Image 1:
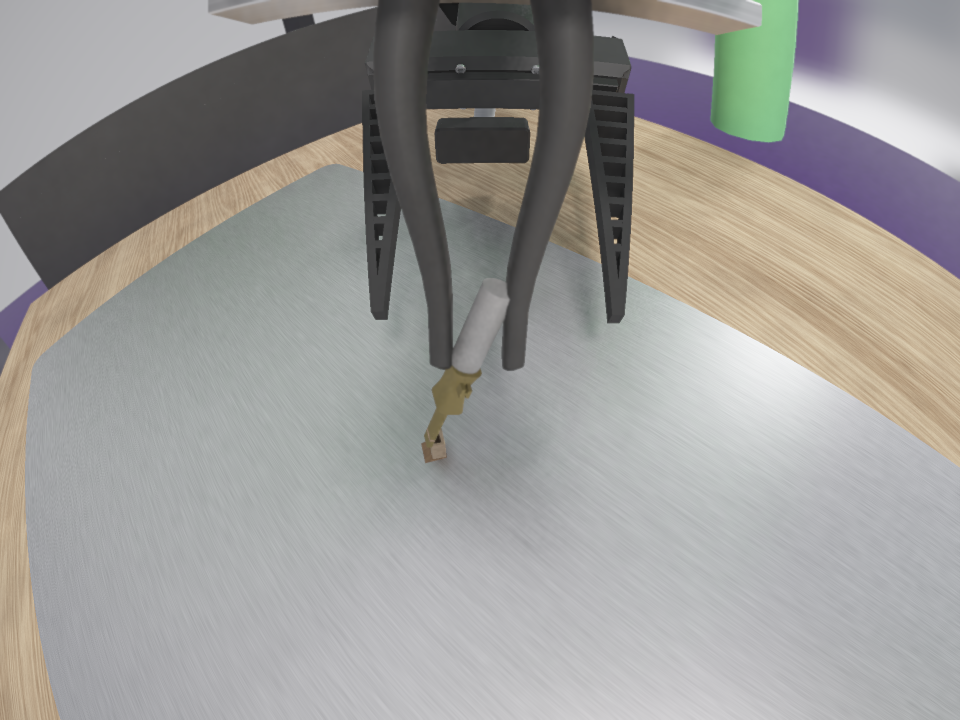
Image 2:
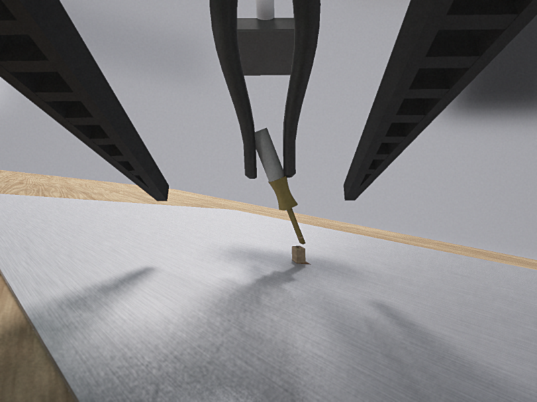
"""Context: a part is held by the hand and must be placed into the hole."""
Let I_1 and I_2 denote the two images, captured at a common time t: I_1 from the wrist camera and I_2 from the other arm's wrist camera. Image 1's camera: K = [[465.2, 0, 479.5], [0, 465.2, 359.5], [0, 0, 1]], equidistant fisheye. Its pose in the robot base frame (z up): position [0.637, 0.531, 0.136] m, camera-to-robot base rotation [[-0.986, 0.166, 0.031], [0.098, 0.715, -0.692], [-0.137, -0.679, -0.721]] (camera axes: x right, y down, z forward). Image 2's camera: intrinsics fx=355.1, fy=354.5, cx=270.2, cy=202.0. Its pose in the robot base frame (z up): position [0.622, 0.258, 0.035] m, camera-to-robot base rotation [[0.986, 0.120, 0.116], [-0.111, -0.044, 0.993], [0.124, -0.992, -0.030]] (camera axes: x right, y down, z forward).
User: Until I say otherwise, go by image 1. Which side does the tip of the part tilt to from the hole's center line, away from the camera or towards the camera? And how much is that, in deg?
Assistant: 2° towards
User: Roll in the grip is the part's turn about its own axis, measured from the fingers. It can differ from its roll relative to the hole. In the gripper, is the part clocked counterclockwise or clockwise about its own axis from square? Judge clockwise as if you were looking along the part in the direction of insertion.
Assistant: Counterclockwise
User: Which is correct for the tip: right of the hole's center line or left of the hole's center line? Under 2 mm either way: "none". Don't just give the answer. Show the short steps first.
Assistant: Tip at (427, 441), hole at (436, 436)
Gap along the axis ≈ 1.3 mm
Pushed straight in, it lands at (427, 443)
Its miss has a component of 9.0 px left
Scale that way ≈ 2.95 px/mm
Offset = 9.0 / 2.95 = 3.1 mm
Answer: Left
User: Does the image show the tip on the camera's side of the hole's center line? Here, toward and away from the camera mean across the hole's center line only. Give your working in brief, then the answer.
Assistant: Image 1: tip at (427, 441), hole at (436, 436)
Image 2: tip at (302, 243), hole at (298, 247)
Let g be the gap along the axis, d the offset away from image 1's camera, and s the offset to the right in image 1
s ≈ -3.1 mm
In image 1 it looks -1.6 mm out along the axis: 0.59 g + 0.81 d + 0.01 s = -1.6
In image 2 it looks 1.9 mm out along the axis: 0.98 g - 0.19 d - 0.05 s = 1.9
Solving: g = 1.2 mm, d = -2.8 mm
Answer: Yes
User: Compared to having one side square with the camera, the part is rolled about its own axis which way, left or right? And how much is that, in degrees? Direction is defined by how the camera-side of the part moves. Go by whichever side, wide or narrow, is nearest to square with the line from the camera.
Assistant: 31° right
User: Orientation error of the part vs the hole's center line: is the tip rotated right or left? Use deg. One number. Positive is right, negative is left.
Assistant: -20
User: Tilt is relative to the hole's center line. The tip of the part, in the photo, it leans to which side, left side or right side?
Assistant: left
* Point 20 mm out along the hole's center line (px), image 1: (432, 398)
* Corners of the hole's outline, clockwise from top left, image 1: (431, 430), (438, 428), (441, 442), (434, 443)
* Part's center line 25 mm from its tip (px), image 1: (451, 391)
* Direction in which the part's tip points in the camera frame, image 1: [-0.36, 0.72, 0.59]
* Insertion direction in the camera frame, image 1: [-0.02, 0.71, 0.70]
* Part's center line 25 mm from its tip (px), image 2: (285, 200)
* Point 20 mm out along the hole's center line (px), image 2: (297, 208)
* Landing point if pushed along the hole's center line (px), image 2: (302, 245)
